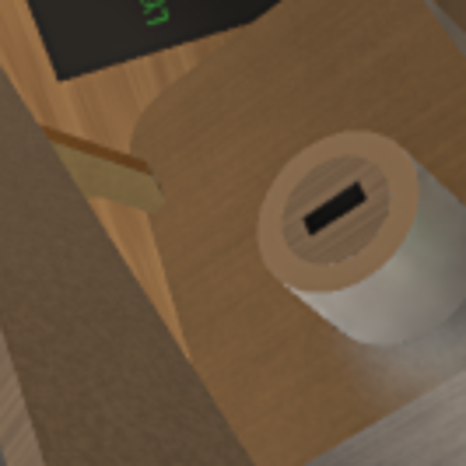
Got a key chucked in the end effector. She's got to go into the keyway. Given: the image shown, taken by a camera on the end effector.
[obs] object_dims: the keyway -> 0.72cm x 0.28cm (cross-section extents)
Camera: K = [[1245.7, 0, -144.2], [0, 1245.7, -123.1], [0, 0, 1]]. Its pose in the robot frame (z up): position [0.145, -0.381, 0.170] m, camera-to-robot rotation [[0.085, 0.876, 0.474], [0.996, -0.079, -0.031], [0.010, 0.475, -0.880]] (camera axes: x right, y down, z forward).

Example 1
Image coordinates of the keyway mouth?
[334, 209]
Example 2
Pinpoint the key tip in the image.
[158, 199]
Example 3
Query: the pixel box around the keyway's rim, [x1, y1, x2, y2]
[301, 180, 368, 237]
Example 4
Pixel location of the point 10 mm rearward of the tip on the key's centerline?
[72, 170]
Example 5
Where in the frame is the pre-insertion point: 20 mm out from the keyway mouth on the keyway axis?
[213, 104]
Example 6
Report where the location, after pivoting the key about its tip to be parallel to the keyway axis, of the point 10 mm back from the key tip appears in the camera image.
[94, 148]
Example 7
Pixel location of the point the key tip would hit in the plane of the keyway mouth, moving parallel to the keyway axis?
[242, 267]
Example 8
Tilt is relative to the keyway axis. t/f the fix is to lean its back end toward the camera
true
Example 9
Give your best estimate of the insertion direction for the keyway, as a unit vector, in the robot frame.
[0.75, 0.66, 0.00]
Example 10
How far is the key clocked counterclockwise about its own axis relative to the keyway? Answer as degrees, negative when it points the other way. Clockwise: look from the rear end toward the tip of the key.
0
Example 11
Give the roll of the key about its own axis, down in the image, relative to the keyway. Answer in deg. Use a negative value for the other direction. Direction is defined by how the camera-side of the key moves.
0
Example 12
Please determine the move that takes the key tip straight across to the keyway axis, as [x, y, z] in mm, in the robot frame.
[-7.8, 8.9, 0.3]
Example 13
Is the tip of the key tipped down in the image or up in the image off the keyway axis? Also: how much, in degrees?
19 degrees up
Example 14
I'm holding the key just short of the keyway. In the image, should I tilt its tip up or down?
Down
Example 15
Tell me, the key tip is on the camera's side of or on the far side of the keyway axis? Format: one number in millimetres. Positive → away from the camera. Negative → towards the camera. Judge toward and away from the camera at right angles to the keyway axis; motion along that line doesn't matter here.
5
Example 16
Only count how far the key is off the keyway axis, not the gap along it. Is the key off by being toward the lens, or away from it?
Away from the lens, 5 mm.
